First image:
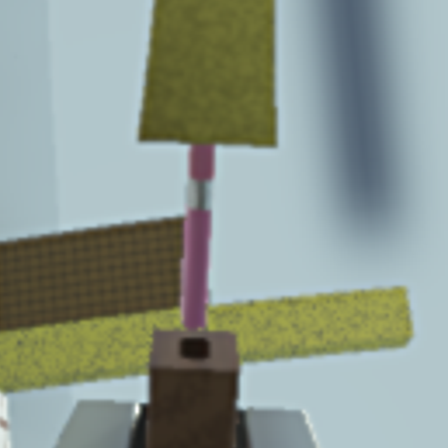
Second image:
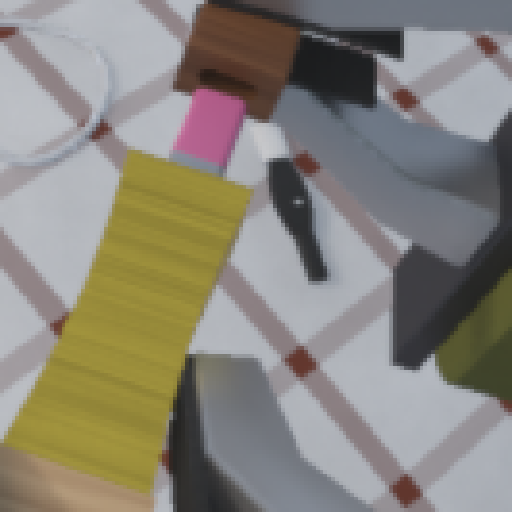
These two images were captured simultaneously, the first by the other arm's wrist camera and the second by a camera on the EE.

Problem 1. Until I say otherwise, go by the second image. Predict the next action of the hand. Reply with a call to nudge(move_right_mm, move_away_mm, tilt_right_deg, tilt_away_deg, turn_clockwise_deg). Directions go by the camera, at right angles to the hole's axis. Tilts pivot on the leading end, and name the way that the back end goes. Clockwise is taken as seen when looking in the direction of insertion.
nudge(0.0, -0.3, 0, 0, 4)
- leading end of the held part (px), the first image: (193, 320)
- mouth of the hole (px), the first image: (194, 347)
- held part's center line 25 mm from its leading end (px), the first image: (206, 65)
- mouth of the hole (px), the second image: (228, 84)
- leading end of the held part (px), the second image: (222, 100)
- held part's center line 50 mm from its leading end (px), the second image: (90, 442)
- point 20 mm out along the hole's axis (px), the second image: (186, 196)
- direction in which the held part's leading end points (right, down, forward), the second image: [0.31, -0.85, 0.42]
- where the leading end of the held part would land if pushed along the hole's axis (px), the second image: (227, 86)
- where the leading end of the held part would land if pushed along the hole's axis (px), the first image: (191, 347)
